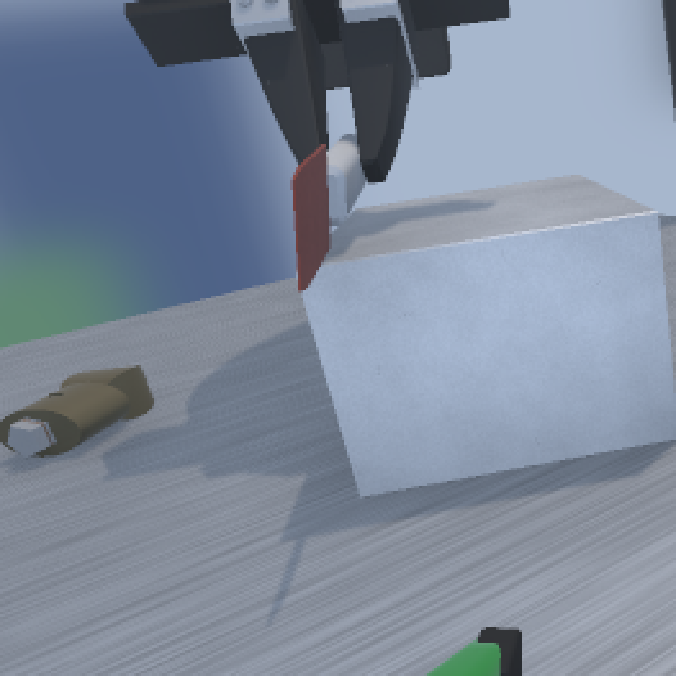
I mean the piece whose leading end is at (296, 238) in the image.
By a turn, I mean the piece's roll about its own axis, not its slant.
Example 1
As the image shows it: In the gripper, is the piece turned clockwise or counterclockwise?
clockwise
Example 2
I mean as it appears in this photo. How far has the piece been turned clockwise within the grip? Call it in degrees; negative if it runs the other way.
14
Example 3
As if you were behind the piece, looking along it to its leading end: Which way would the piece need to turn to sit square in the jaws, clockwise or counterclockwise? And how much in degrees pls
clockwise, 14°
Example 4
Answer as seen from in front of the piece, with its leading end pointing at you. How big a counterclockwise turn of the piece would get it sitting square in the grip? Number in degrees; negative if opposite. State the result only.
14
